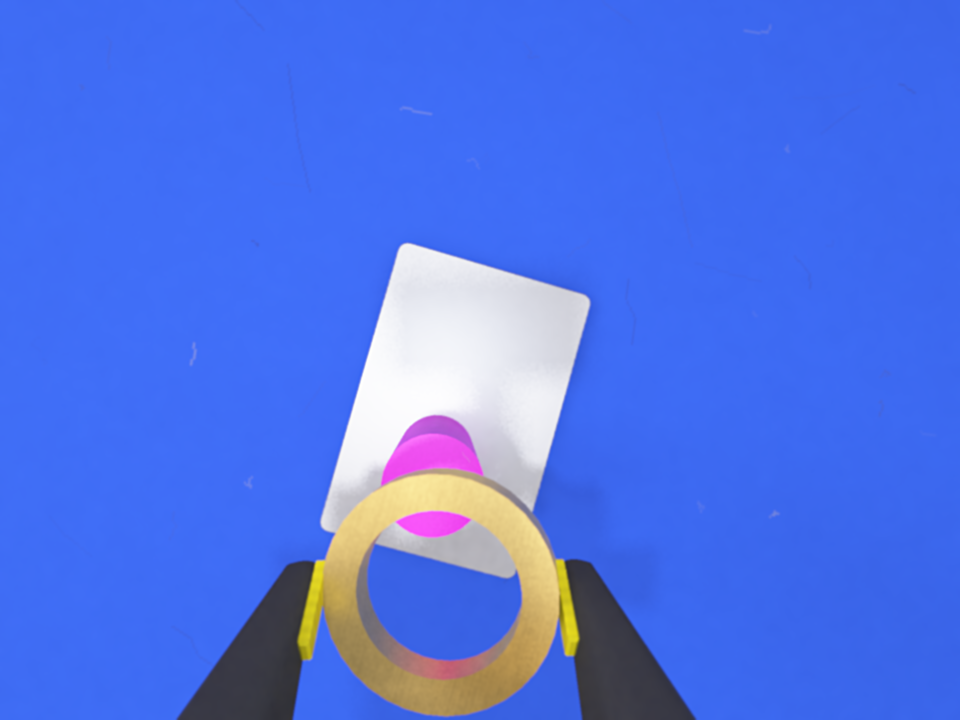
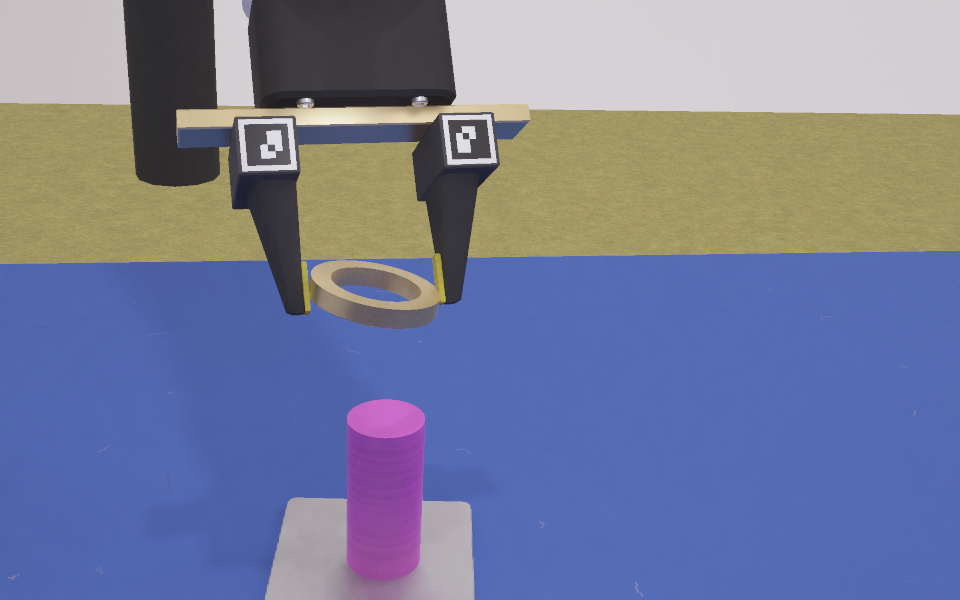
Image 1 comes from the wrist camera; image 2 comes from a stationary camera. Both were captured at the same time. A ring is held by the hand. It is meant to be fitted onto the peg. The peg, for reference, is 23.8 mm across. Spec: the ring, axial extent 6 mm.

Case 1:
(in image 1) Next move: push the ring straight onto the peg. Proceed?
Not yet. Swing the ring's back end 10° to the right, pivoting on its leading end. Shift the ring 2.6 mm to the left and 9.2 mm toward the top of the picture. Then guide it straight on.

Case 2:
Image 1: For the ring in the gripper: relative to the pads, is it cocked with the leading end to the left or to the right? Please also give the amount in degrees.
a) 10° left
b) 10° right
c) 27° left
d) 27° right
b

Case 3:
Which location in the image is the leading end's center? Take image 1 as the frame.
[444, 581]

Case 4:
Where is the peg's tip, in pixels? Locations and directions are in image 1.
[433, 485]

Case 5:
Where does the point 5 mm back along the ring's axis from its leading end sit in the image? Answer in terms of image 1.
[438, 592]

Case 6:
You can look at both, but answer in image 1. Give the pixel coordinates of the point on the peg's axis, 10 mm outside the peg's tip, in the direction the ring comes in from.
[432, 495]

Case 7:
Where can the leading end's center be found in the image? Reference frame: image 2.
[372, 302]

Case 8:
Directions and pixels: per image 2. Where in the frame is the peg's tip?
[386, 418]

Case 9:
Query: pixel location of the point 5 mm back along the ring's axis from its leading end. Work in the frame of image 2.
[375, 287]

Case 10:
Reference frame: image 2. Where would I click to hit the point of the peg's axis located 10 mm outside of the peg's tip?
[386, 389]

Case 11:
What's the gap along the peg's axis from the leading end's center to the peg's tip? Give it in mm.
34.7 mm

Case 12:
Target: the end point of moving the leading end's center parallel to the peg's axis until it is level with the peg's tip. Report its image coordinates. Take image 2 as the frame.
[371, 404]

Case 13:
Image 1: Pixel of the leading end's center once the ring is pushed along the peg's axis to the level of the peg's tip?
[444, 525]
